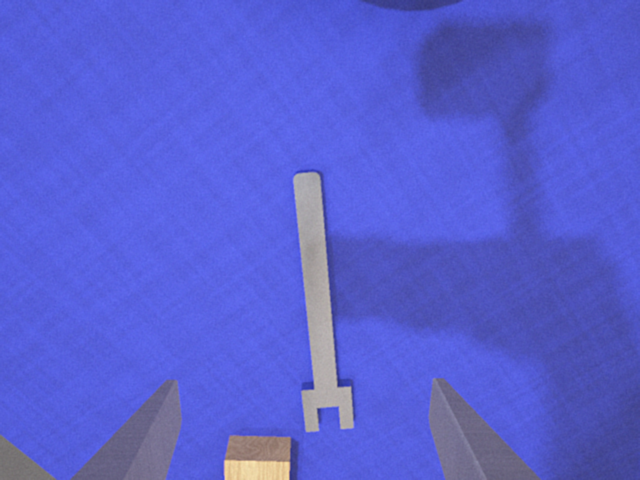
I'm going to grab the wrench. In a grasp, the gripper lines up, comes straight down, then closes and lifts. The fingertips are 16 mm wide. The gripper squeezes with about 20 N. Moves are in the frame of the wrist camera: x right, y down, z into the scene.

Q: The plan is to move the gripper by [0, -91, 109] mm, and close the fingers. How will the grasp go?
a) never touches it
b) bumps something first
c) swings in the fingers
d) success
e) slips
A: a
